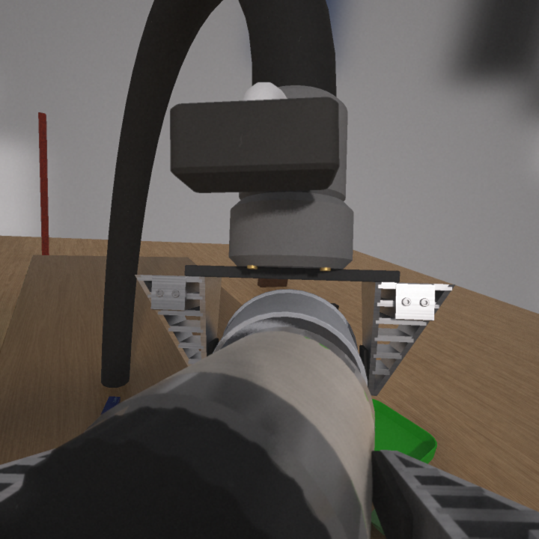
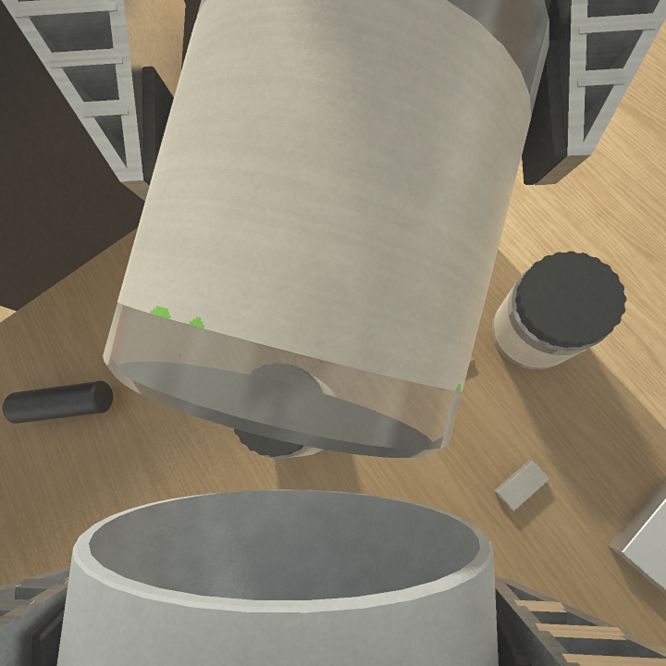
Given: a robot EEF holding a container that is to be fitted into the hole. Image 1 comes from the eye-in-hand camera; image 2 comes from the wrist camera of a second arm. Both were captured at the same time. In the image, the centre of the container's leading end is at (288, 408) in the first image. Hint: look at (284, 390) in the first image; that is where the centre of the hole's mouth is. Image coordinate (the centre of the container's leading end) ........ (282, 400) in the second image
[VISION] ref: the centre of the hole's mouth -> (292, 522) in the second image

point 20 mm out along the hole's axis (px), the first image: (282, 415)
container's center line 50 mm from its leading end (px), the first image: (236, 488)
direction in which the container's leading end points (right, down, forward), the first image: [0.32, -0.02, 0.95]
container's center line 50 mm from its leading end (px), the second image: (344, 162)
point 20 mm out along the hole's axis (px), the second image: (296, 422)
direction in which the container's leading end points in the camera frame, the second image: [-0.25, 0.97, -0.03]
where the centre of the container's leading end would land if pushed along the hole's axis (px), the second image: (275, 530)
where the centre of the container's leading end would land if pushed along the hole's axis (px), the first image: (290, 378)
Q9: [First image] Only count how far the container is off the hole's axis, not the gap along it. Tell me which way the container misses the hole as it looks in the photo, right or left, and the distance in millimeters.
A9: Right, 2.1 millimeters
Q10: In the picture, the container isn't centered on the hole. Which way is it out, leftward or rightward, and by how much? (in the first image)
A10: Rightward, 2.1 mm
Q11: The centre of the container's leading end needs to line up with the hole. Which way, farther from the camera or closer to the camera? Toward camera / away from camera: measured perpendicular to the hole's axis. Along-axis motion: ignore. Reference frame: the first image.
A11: farther
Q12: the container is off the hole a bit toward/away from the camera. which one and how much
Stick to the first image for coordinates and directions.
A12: toward, 6.4 mm
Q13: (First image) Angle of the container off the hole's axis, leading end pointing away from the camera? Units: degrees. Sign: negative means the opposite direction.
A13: 8
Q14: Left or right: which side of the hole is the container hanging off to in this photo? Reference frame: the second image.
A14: left
